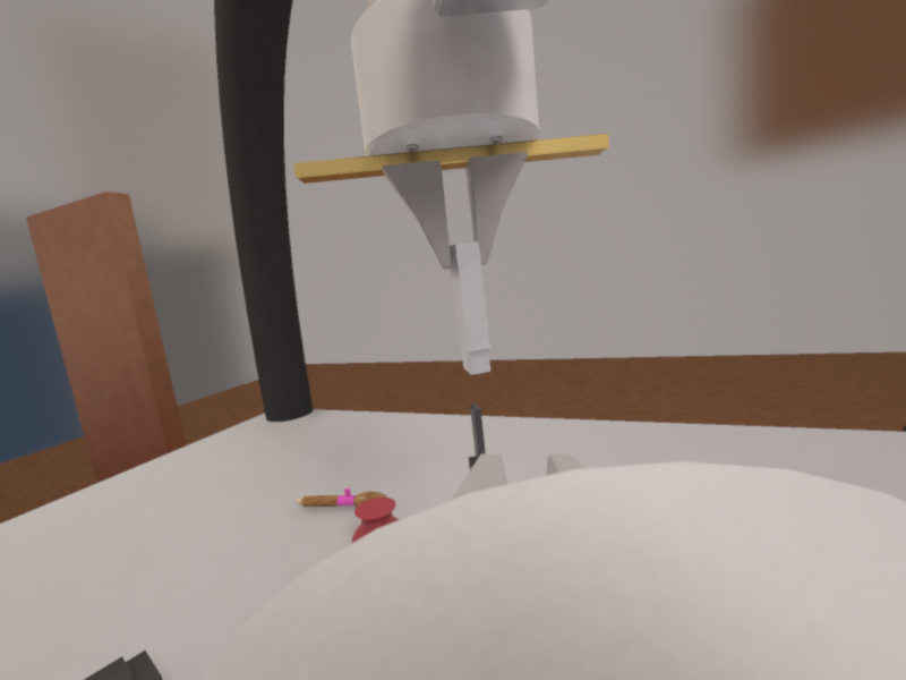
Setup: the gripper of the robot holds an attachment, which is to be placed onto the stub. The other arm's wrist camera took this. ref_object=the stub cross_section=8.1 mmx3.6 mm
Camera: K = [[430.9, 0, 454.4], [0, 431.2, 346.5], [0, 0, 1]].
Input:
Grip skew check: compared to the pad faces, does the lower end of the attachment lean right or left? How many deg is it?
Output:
1 degree right
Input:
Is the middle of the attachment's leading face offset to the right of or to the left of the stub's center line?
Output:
right
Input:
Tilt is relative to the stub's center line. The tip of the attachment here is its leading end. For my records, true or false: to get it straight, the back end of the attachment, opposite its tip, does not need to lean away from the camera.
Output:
False
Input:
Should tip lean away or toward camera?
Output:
toward
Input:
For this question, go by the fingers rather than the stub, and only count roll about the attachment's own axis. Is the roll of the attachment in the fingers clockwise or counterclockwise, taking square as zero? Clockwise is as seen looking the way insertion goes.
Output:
counterclockwise
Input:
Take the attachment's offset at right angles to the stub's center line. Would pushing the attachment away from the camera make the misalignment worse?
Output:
Yes
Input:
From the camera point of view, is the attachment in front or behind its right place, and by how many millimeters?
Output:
Behind, 4.5 mm
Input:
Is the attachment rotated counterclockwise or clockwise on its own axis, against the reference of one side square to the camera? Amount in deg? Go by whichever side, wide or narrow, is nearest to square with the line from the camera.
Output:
15 degrees counterclockwise
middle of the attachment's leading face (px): [476, 369]
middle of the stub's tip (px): [475, 405]
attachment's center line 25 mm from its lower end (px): [470, 317]
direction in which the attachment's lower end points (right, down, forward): [0.12, 0.97, 0.22]
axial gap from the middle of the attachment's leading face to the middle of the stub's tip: 15.9 mm
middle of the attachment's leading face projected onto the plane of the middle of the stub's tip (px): [480, 402]
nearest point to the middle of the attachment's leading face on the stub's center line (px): [471, 372]
